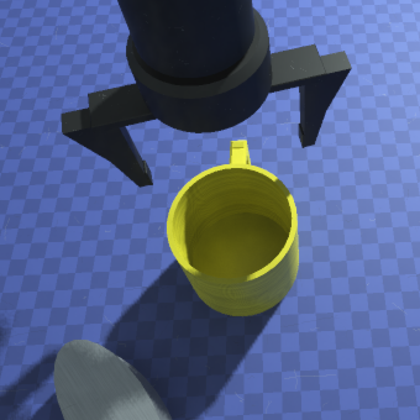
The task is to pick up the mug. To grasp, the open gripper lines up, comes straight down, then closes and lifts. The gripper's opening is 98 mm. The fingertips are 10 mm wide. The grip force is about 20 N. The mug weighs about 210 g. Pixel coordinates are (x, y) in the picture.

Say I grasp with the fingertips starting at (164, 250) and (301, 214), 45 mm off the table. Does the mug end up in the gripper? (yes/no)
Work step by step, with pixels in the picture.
Way in: clear.
The fingers overlap it by 32 mm from their tips.
Width at the pads: 83 mm
Once gripped, the pads press on it head-on.
Weight: about 210 g
Center of mass: (239, 238), 1 mm horizontally from the middle of where it's gripped
The pads can hold that.
Answer: yes
